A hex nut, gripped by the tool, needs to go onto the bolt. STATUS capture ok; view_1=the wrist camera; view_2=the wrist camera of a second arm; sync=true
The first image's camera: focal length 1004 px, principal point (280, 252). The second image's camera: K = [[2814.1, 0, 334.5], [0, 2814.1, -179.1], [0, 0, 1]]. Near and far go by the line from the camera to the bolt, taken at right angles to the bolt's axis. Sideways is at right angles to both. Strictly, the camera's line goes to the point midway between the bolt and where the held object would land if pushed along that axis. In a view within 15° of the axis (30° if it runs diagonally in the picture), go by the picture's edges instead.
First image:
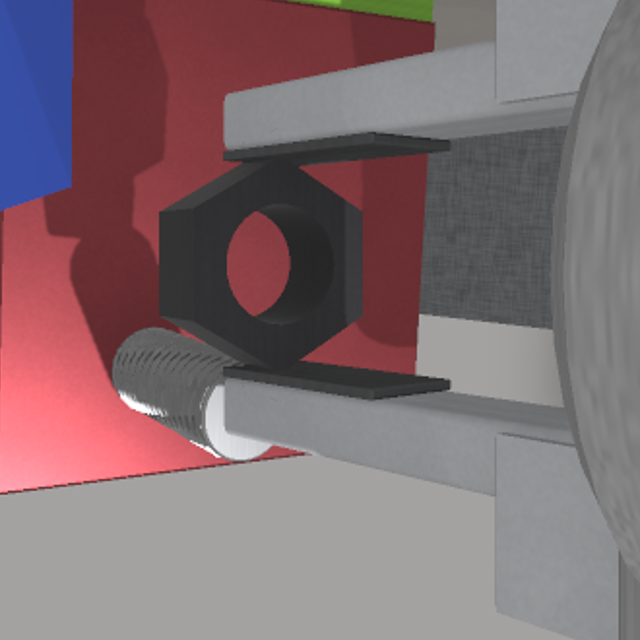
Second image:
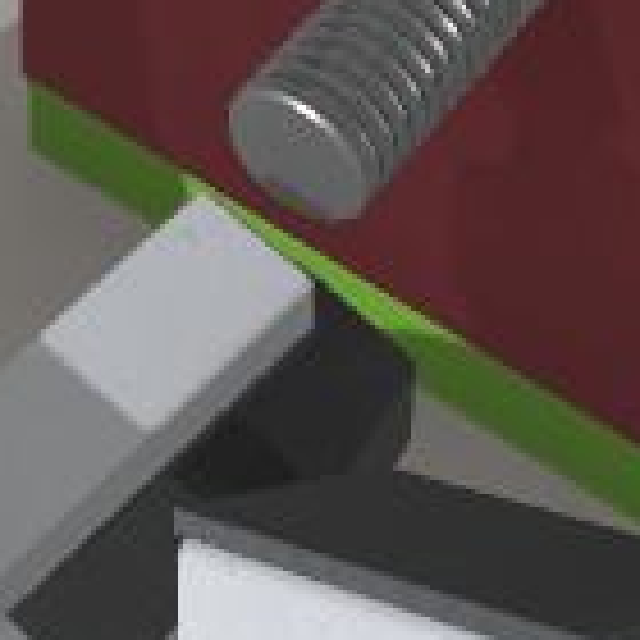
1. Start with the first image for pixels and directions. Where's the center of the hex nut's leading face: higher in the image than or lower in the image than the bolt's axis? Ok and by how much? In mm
Higher, 21.0 mm
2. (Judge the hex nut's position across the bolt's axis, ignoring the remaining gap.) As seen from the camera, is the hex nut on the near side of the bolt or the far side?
near
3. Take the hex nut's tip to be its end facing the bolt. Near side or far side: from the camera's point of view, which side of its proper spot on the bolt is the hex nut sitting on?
Near side
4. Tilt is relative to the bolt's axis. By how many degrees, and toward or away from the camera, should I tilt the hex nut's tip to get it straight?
7 degrees, toward the camera.
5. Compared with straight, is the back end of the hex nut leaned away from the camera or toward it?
Toward the camera
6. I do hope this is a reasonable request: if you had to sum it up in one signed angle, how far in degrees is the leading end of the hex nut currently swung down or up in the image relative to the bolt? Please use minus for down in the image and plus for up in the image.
-3°
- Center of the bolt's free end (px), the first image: (247, 413)
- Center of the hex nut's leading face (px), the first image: (240, 263)
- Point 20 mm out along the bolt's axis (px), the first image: (319, 447)
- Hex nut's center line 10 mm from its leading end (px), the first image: (270, 264)
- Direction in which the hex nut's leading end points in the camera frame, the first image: [-0.45, 0.00, 0.90]
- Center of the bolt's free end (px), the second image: (293, 159)
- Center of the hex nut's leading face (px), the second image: (298, 339)
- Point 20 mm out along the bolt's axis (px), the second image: (159, 305)
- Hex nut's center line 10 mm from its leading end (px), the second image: (244, 421)
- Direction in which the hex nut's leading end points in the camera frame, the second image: [0.50, -0.66, 0.56]
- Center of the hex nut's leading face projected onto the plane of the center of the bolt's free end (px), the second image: (309, 326)
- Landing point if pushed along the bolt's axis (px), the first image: (234, 262)
